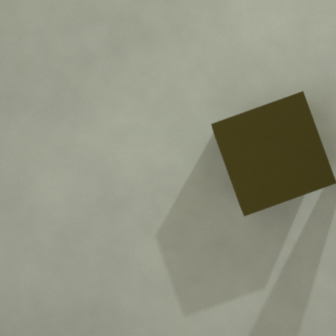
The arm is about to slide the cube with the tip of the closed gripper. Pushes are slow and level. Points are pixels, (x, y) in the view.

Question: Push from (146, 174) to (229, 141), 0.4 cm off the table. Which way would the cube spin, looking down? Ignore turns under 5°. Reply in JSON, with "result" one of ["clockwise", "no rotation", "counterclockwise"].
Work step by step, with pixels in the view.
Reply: In the view, it goes mostly right.
The center of mass is at (267, 154). Projected to the push's height, it's at (263, 155).
The push's line passes above the center of mass.
Pushing right, above the center of mass, turns it clockwise.
Answer: {"result": "clockwise"}
